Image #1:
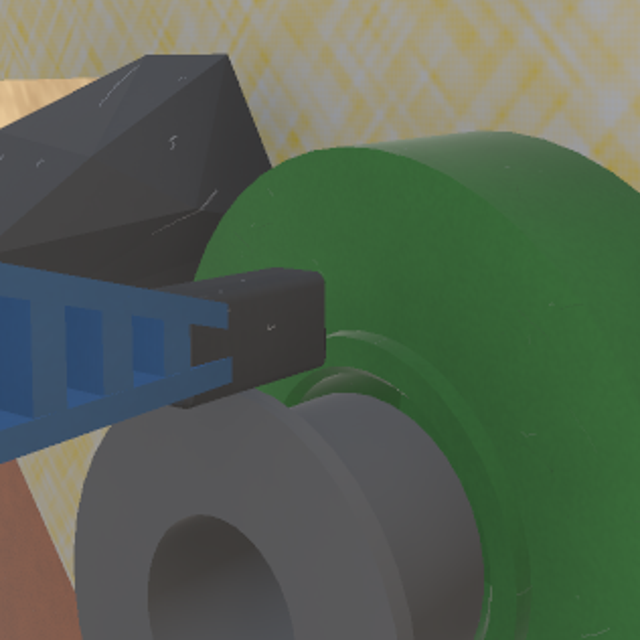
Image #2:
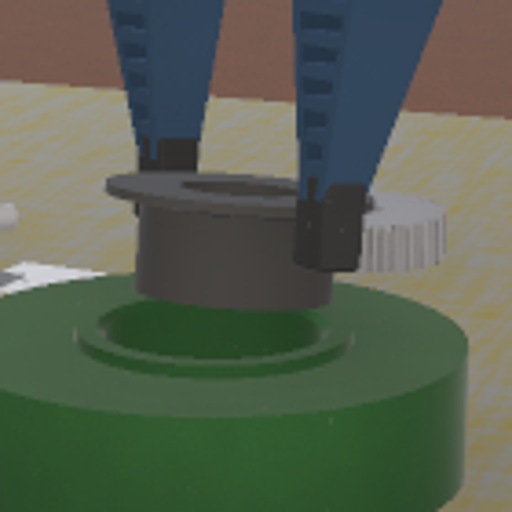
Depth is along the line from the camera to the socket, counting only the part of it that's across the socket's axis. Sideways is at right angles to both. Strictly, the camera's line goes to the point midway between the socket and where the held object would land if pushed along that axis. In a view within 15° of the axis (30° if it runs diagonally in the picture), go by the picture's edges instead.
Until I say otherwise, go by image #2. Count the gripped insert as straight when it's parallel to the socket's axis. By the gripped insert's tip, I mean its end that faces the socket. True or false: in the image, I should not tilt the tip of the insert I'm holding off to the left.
True
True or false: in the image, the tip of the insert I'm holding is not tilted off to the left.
False
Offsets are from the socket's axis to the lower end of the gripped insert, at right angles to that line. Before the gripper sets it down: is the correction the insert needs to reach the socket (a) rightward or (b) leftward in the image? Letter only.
b
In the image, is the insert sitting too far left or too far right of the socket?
Right
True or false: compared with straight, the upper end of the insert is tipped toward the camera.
False
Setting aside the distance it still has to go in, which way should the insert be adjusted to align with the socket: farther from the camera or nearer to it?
Nearer
